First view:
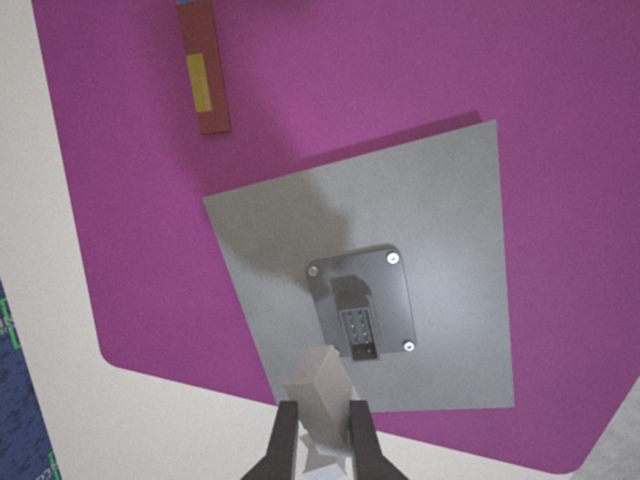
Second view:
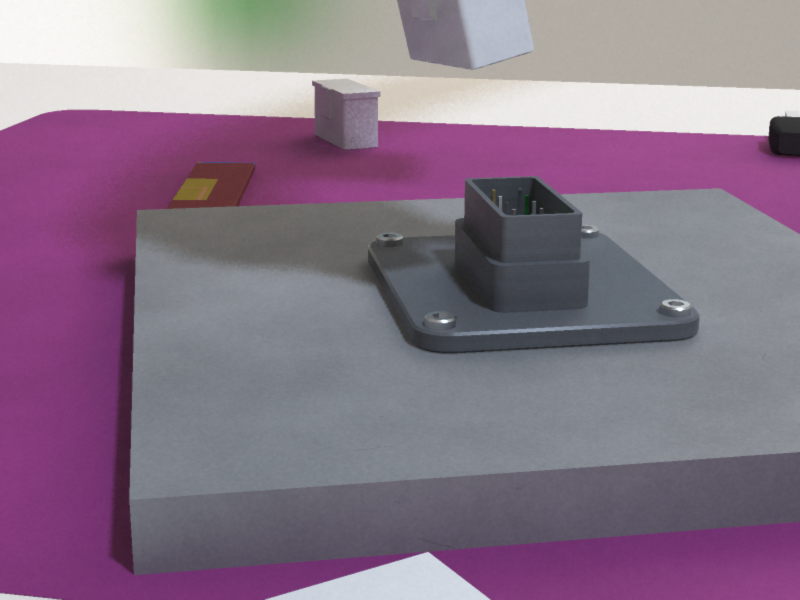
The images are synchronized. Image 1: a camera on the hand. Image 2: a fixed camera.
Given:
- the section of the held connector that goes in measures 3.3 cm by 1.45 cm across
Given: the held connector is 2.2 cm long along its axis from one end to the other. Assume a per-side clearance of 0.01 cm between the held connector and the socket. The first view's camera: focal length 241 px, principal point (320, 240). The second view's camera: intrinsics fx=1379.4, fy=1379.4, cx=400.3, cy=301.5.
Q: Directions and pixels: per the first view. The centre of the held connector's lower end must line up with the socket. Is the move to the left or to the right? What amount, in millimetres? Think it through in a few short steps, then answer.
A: Leading end at (334, 376), socket at (359, 336)
Gap along the axis ≈ 29.7 mm
Pushed straight in, it lands at (339, 334)
Its miss has a component of 20.2 px to the left
Scale that way ≈ 1.76 px/mm
Offset = 20.2 / 1.76 = 11.5 mm
Final answer: right, 11.5 mm
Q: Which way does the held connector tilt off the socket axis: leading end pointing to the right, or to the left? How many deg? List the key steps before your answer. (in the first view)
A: Leading end at (334, 376)
20 mm back along its center line: (318, 416)
If it were straight, that would be at (329, 418)
The difference has a component of 11.8 px to the left
At about 2.6 px/mm, that's 11.8 / 2.6 = 4.5 mm
Its tail end leans asin(4.5 / 20) = 13° that way, so its leading end points to the right
Final answer: right, 13°
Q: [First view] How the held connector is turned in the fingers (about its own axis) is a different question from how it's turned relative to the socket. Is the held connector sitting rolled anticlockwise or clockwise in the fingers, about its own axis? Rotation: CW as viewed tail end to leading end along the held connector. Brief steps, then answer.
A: Across its leading end, its midline runs from (321, 376) to (348, 375)
Square in the fingers, that would run from (320, 371) to (349, 381)
So it's rolled about 27° anticlockwise
Final answer: anticlockwise
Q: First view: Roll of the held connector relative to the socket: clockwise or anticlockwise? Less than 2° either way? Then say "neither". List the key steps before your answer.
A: Across its leading end, its midline runs from (321, 376) to (348, 375)
Matched to the socket, that would run from (320, 374) to (349, 377)
So it's rolled about 13° anticlockwise
Final answer: anticlockwise
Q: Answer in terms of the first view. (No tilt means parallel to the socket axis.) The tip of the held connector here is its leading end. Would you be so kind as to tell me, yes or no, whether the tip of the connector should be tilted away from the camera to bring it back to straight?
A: Yes
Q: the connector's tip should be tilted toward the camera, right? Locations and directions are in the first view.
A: no
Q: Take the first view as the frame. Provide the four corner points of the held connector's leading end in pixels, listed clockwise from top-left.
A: (306, 347), (333, 343), (363, 404), (336, 405)
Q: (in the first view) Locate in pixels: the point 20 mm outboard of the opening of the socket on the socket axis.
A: (359, 362)
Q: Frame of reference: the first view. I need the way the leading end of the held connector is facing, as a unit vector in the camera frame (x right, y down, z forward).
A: [0.38, -0.30, 0.88]
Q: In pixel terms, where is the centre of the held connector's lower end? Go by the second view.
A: (469, 55)
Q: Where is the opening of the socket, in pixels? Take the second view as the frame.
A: (520, 195)
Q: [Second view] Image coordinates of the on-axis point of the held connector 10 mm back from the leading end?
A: (459, 7)
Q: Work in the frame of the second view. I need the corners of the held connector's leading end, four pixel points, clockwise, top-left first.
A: (408, 59), (467, 41), (537, 50), (472, 70)
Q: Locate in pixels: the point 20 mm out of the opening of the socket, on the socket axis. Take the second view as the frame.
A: (523, 102)
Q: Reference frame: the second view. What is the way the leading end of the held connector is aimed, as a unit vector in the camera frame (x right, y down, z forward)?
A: [0.22, 0.92, 0.32]
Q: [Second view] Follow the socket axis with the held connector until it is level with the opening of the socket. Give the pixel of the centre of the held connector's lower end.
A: (467, 194)
